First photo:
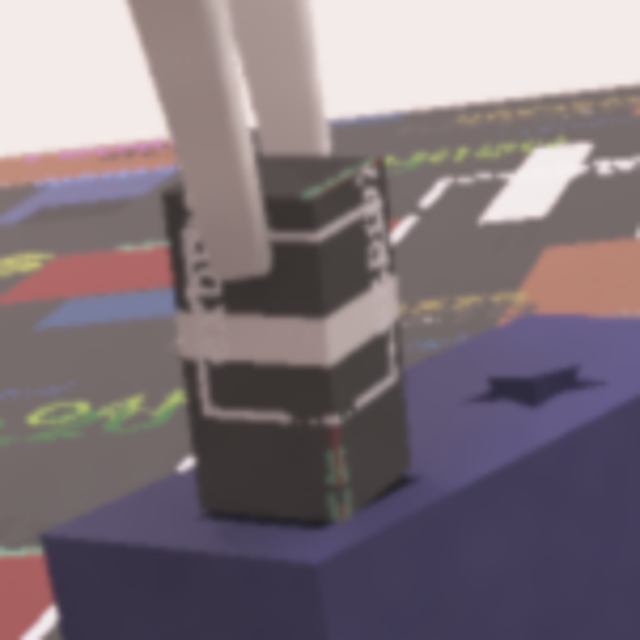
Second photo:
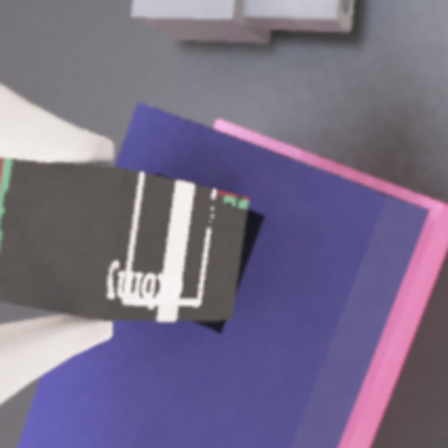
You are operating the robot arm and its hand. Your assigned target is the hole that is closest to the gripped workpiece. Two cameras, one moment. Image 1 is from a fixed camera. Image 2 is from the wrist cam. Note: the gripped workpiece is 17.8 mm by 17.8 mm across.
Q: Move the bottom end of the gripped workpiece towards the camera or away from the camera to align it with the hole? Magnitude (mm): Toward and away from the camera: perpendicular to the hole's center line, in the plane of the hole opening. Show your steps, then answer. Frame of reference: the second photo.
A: The second photo: tip at (185, 251), hole at (187, 252)
The first photo: tip at (307, 488), hole at (310, 497)
Let g be the gap along the axis, d the offset away from the second photo's camera, and s the offset downward in the second photo
s ≈ -0.2 mm
In the second photo it looks 0.3 mm out along the axis: 0.37 g + 0.93 d = 0.3
In the first photo it looks 1.1 mm out along the axis: 0.96 g - 0.11 d + 0.25 s = 1.1
Solving: g = 1.2 mm, d = -0.1 mm
Answer: 0.1 mm away
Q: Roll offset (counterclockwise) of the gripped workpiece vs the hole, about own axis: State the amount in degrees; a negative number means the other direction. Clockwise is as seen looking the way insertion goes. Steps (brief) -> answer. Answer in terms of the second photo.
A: Across its tip, its midline runs from (177, 310) to (193, 191)
Matched to the hole, that would run from (165, 307) to (206, 194)
So it's rolled about 14° counterclockwise
Answer: 14
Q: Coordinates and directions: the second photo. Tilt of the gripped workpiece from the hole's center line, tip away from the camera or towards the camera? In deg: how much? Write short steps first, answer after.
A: Tip at (185, 251)
30 mm back along its center line: (76, 238)
If it were straight, that would be at (93, 246)
The difference has a component of 18.6 px away from the camera
At about 7.22 px/mm, that's 18.6 / 7.22 = 2.6 mm
Its rear end leans asin(2.6 / 30) = 5° that way, so its tip points towards the camera
Answer: 5 degrees towards
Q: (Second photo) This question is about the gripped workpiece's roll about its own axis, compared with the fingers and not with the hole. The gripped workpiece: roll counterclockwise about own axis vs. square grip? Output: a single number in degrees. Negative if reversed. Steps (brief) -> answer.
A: Across its tip, its midline runs from (177, 310) to (193, 191)
Square in the fingers, that would run from (183, 311) to (188, 190)
So it's rolled about 6° clockwise
Answer: -6
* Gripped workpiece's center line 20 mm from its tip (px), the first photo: (289, 316)
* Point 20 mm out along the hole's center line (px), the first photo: (280, 325)
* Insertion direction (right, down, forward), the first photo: [0.13, 0.93, 0.33]
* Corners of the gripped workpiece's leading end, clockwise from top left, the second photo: (141, 184), (248, 197), (231, 320), (125, 301)
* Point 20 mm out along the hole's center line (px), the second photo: (131, 249)
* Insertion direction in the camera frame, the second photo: [0.24, 0.05, 0.97]
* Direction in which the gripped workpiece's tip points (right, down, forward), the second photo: [0.32, 0.09, 0.94]
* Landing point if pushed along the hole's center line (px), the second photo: (188, 251)
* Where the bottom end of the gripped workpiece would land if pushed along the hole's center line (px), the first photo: (308, 498)
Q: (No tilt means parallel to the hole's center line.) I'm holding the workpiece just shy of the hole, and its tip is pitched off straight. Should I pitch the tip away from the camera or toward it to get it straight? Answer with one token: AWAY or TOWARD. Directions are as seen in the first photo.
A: TOWARD
